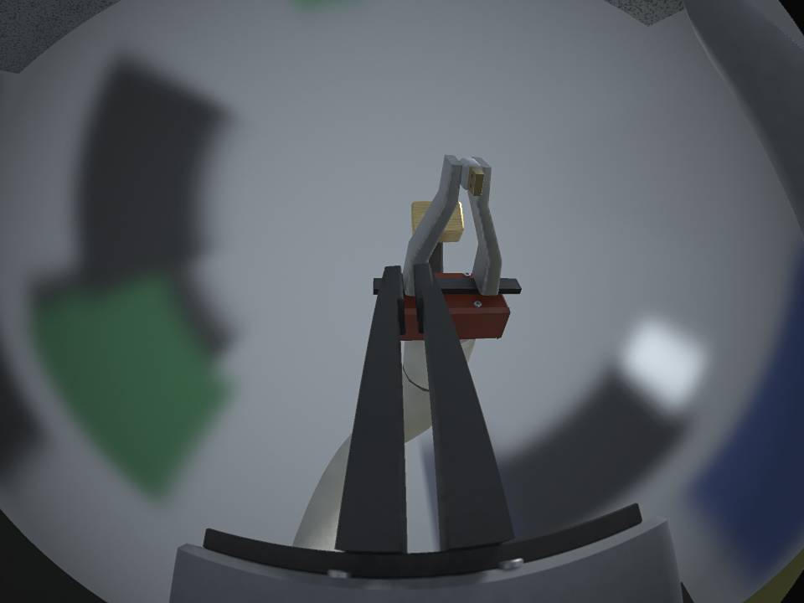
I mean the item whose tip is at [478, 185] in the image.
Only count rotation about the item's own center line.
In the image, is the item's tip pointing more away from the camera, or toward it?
Toward
